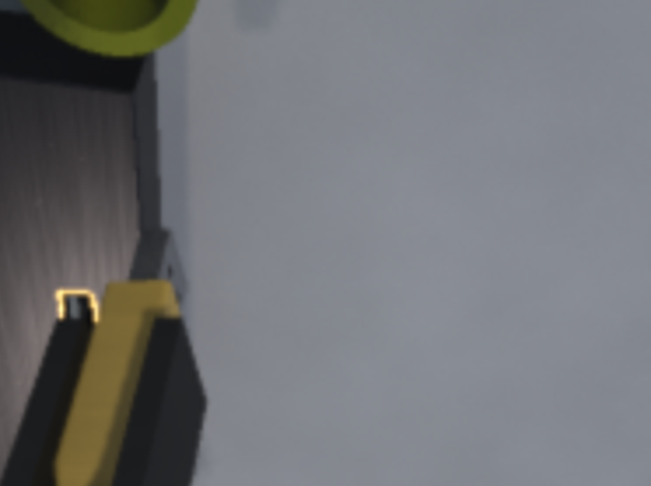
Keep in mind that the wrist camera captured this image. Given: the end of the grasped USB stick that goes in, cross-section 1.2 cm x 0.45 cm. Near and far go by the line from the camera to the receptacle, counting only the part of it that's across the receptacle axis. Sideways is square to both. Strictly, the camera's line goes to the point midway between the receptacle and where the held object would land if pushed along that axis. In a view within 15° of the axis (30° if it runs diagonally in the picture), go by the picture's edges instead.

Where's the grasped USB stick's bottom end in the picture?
(165,257)

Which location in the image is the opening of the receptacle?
(79,318)

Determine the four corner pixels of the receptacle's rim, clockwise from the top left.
(60,290), (92,294), (97,344), (67,341)

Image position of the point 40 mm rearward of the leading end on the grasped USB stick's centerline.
(110,481)

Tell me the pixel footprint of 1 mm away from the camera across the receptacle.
3.9

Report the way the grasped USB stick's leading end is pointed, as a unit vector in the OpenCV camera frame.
[-0.01, -0.75, 0.66]

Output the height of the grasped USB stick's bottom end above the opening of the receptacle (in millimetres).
9.0 mm

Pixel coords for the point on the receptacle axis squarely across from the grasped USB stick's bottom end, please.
(66,358)

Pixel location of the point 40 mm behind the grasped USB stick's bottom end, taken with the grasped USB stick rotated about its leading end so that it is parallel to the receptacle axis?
(109,479)

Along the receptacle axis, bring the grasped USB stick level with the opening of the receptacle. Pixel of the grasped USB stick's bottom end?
(175,217)

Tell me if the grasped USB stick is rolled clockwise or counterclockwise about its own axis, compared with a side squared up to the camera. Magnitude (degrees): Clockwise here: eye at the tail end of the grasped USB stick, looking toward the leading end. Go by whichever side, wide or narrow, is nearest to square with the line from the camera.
Counterclockwise, 22°

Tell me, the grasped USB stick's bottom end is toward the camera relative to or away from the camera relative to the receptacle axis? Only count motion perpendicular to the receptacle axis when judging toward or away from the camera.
Toward

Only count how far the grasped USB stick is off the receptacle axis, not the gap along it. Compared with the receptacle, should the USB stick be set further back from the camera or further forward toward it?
Further back

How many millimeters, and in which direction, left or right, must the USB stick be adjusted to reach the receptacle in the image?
10.0 mm, left

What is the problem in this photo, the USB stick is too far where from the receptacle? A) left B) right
B

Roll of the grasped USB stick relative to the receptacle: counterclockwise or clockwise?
Counterclockwise
